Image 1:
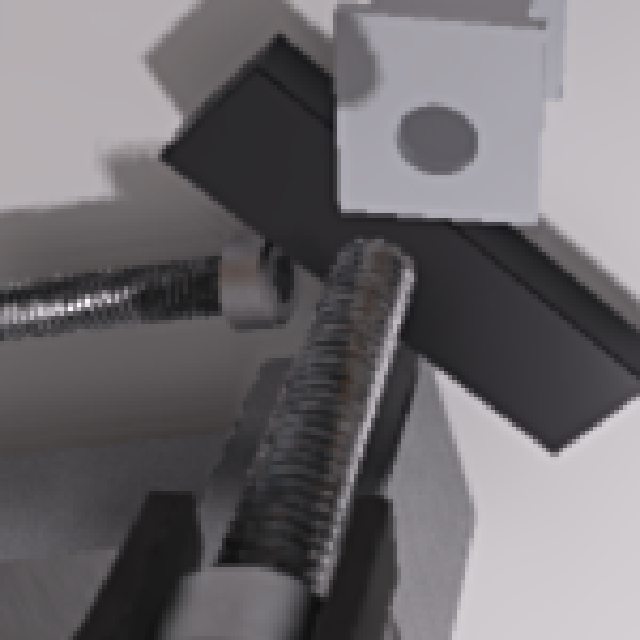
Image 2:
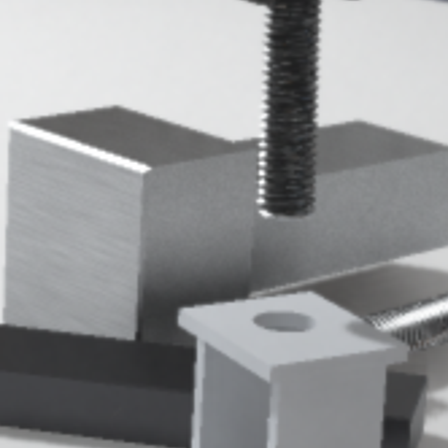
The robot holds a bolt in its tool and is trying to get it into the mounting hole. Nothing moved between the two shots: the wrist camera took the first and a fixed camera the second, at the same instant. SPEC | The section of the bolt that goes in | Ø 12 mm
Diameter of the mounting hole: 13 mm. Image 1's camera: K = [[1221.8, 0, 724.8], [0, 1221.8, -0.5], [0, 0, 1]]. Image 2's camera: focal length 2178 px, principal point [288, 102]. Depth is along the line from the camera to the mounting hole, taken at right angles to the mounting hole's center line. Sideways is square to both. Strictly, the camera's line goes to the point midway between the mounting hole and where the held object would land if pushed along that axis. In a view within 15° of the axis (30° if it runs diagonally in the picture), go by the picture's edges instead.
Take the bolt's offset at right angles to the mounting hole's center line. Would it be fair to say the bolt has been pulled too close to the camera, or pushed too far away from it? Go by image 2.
pushed
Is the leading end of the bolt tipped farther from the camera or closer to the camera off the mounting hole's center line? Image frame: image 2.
closer
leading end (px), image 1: [374, 269]
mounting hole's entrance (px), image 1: [436, 140]
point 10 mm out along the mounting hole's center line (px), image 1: [423, 177]
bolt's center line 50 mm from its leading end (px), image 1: [266, 576]
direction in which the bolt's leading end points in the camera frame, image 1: [-0.01, -0.48, 0.88]
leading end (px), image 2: [286, 213]
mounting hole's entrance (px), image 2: [285, 321]
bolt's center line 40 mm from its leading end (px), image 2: [292, 18]
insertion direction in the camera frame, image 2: [-0.06, 0.97, 0.22]
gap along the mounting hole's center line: 19 mm
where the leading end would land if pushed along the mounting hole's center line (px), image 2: [280, 302]
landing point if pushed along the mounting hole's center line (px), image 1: [403, 193]
